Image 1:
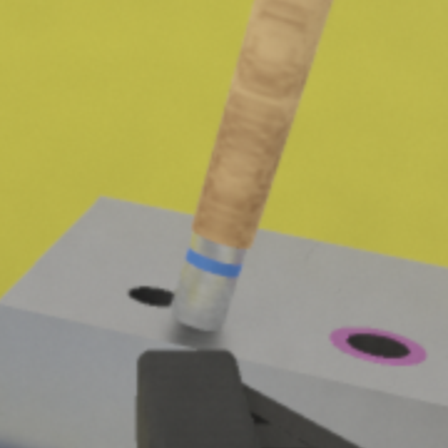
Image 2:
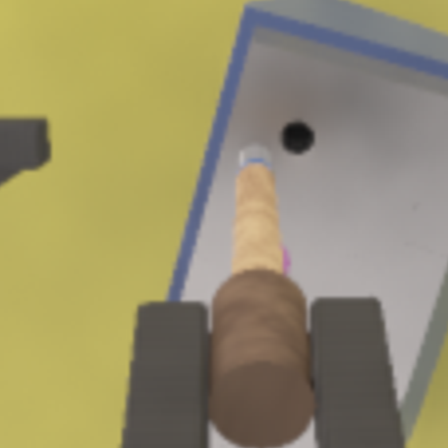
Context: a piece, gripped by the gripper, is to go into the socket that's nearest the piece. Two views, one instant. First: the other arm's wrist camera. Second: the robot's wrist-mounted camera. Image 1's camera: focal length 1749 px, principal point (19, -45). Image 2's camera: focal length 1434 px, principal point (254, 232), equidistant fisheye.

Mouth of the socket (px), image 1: (155, 296)
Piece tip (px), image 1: (195, 320)
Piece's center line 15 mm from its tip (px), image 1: (243, 162)
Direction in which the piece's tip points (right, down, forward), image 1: [-0.28, 0.96, 0.10]
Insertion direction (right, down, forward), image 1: [-0.12, 0.98, 0.16]
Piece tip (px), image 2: (255, 159)
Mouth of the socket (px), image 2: (297, 137)
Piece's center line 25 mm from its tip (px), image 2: (257, 235)
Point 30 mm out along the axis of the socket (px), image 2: (291, 195)
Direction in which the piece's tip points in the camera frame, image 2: [-0.01, -0.46, 0.89]
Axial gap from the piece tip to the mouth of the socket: 1 mm
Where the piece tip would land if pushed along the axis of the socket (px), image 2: (255, 158)
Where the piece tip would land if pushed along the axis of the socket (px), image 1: (195, 326)
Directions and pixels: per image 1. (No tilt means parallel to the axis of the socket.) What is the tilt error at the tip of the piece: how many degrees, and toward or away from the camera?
5° toward the camera
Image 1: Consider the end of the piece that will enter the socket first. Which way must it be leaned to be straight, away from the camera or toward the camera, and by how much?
Away from the camera, 5°
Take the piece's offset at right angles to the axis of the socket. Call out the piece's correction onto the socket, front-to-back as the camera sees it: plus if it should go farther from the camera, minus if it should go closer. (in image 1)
+6 mm
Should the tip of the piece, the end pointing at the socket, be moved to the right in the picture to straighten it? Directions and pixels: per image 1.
Yes
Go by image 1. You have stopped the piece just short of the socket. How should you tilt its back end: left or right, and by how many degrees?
Left, 8°
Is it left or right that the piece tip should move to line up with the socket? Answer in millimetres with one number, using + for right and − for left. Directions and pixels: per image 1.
-4
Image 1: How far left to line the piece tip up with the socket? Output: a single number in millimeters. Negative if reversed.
4
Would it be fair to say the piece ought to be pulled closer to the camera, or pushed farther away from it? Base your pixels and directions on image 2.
pulled
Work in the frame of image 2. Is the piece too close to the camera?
No.
